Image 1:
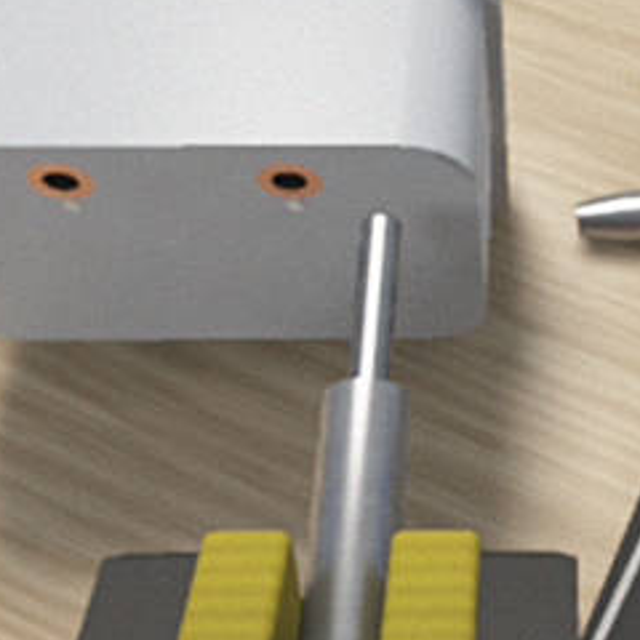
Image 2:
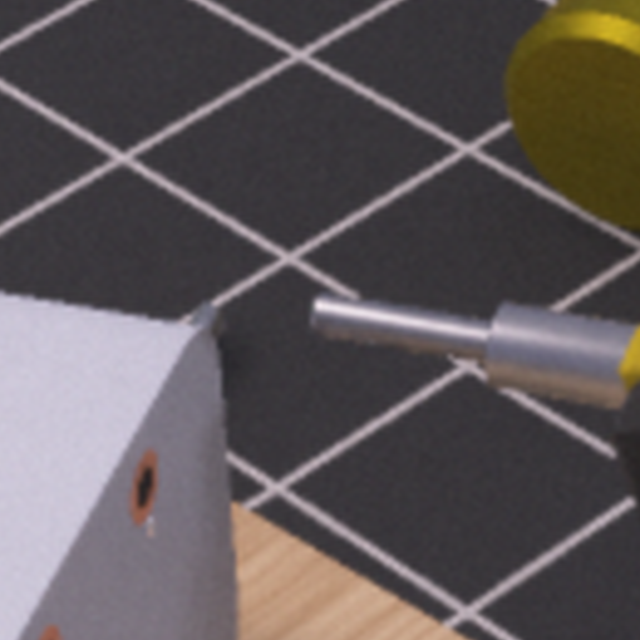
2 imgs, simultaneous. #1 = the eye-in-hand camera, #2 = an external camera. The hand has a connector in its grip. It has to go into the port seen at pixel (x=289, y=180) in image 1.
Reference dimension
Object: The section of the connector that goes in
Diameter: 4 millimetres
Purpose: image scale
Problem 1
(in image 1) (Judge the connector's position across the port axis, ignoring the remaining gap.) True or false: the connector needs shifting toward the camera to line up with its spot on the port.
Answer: False

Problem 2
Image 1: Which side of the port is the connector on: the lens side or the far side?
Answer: the lens side

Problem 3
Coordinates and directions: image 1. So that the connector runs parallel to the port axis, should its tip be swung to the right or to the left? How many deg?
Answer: 0°

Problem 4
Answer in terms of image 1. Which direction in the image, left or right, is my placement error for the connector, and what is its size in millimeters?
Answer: Right, 10.1 mm
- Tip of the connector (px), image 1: x=382, y=220
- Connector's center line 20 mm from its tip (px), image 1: x=365, y=417
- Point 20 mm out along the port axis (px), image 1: x=266, y=345
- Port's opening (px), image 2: x=144, y=487
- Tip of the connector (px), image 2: x=313, y=311
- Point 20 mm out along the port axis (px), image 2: x=344, y=524
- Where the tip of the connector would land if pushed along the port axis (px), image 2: x=180, y=289
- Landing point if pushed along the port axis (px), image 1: x=391, y=109

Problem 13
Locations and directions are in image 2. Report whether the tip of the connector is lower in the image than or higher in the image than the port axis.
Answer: Higher
